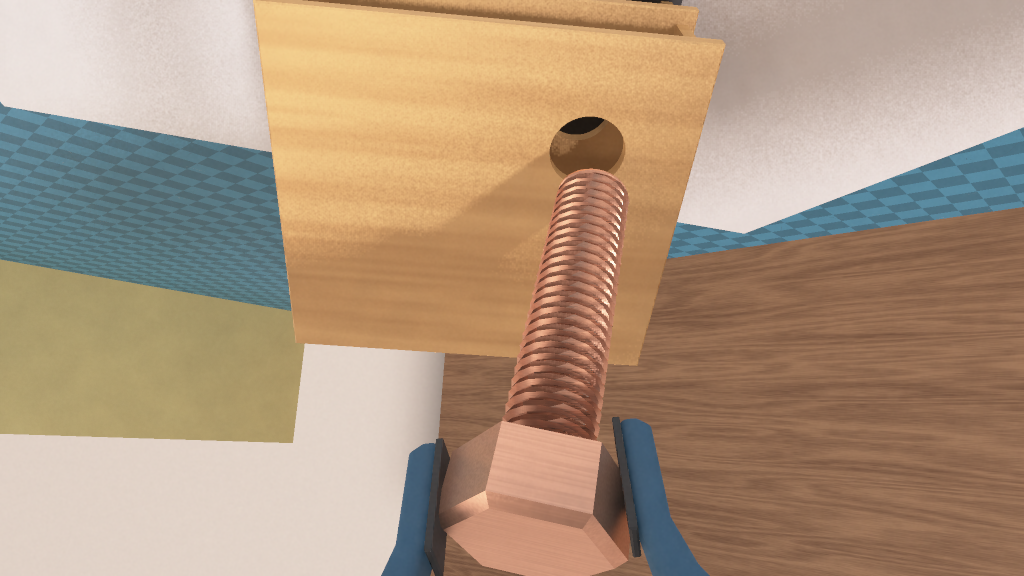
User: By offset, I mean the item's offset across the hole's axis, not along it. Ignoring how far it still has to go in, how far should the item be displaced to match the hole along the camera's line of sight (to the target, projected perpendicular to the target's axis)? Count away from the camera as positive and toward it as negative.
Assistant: -3.0 mm

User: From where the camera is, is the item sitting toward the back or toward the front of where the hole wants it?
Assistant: back

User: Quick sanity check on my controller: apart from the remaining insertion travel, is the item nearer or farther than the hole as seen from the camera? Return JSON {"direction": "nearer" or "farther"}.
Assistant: {"direction": "farther"}

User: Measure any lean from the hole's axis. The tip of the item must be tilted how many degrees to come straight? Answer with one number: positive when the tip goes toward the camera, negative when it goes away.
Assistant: -8°

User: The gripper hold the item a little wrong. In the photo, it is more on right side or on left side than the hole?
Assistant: Left side

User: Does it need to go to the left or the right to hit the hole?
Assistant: right

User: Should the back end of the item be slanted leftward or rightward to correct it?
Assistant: It should be slanted rightward.
